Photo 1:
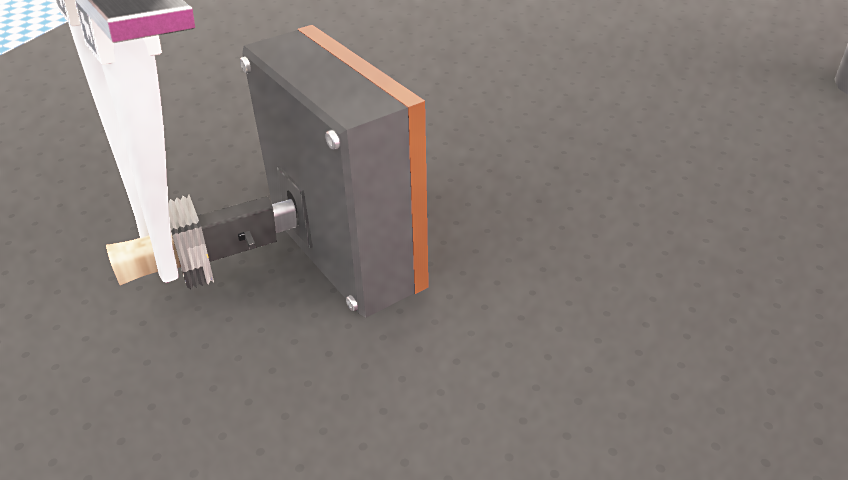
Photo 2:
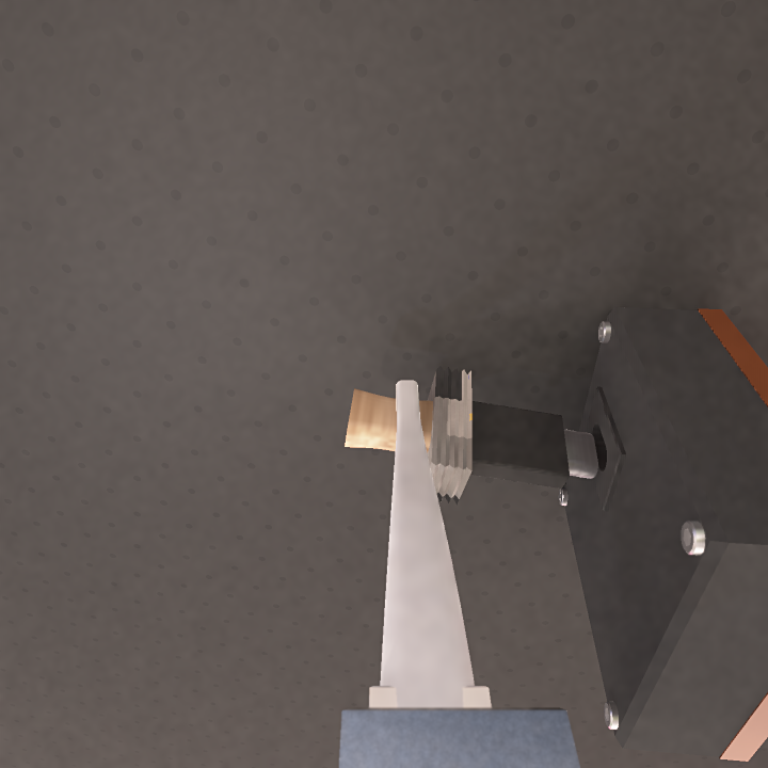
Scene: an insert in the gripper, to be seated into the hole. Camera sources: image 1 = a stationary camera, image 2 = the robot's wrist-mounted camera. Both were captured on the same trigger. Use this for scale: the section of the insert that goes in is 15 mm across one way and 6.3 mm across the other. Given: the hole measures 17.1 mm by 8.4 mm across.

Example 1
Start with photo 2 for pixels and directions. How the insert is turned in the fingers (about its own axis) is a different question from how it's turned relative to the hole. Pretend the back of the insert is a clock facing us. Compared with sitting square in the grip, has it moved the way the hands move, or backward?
It has moved the way the hands move, 12.7°.

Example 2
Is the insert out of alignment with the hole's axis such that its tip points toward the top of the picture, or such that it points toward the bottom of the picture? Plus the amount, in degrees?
Down, 5.8°

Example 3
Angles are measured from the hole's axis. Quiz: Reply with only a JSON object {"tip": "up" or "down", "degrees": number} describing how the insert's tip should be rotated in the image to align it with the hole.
{"tip": "up", "degrees": 5.8}

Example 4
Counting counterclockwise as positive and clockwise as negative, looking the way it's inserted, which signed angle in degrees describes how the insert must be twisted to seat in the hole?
12.6°

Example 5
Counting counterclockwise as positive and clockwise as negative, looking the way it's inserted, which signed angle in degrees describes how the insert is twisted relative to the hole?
-12.6°

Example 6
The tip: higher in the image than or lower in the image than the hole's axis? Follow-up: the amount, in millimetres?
Lower, 3 mm

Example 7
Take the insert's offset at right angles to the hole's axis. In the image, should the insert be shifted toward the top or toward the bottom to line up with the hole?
Toward the top

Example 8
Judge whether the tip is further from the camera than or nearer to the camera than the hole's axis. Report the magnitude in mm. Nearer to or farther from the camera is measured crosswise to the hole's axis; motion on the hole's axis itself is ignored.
Further, 2 mm

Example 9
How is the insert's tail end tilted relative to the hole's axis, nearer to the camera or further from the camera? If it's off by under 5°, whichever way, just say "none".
Nearer

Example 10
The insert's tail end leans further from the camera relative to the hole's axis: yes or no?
No
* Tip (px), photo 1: (293, 213)
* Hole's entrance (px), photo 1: (293, 208)
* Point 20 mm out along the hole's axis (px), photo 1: (249, 226)
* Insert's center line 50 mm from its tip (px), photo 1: (172, 248)
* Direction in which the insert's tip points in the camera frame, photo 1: [0.89, -0.29, 0.34]
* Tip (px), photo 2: (592, 455)
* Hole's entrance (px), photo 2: (599, 446)
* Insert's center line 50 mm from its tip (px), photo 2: (424, 429)
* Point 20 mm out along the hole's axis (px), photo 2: (529, 443)
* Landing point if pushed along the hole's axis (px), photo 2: (596, 456)
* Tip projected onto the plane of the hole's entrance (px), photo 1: (296, 212)

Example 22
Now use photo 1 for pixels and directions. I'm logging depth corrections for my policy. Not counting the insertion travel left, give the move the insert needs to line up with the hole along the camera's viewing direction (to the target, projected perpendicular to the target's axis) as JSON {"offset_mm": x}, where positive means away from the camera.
{"offset_mm": 3}

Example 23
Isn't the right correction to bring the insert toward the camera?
No
